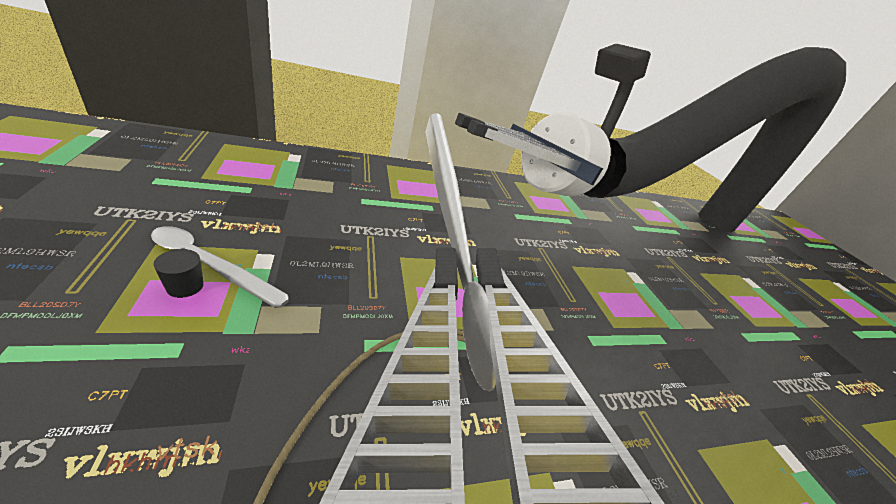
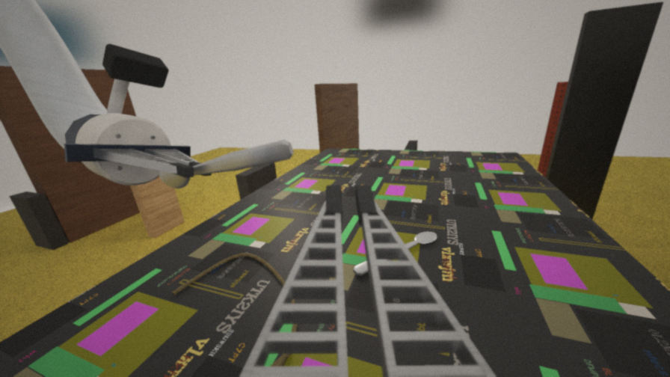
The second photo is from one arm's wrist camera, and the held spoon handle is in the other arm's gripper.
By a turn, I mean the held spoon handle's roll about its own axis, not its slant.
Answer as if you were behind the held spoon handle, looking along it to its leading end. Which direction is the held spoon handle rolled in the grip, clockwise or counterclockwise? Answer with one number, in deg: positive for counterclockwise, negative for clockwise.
-15

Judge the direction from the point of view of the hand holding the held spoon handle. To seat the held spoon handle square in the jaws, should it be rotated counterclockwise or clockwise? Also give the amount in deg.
15° counterclockwise

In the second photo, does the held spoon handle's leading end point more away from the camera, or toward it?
Toward

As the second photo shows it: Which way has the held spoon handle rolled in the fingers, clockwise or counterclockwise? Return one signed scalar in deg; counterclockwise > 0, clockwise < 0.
15

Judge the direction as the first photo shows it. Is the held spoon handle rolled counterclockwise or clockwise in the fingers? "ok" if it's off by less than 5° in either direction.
Clockwise
